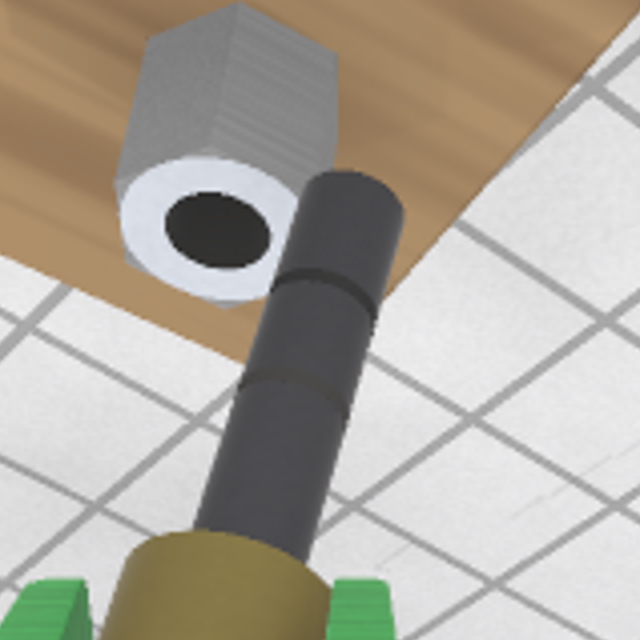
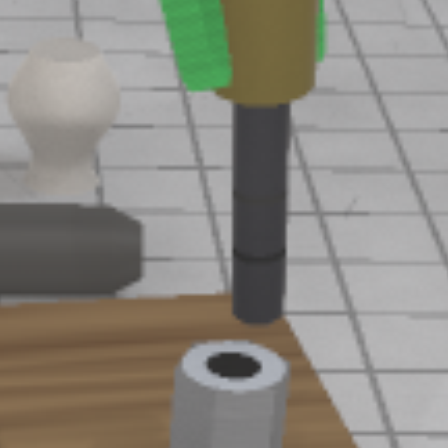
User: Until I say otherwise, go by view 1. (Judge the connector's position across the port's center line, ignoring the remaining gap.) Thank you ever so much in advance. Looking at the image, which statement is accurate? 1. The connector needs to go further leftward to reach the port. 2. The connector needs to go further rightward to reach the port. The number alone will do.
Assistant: 1
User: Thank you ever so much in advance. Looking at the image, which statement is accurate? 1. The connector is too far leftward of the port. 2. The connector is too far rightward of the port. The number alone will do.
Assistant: 2
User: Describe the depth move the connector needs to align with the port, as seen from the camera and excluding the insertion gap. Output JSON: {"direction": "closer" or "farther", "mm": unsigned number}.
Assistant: {"direction": "farther", "mm": 6.4}
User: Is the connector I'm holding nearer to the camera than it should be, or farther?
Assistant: It's nearer than it should be.
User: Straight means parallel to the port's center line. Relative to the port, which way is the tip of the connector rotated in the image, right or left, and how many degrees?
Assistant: Right, 6 degrees
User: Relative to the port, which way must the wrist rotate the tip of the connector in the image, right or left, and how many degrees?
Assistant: Left, 6 degrees
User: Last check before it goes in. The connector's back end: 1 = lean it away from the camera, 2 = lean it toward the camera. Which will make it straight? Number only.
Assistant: 2
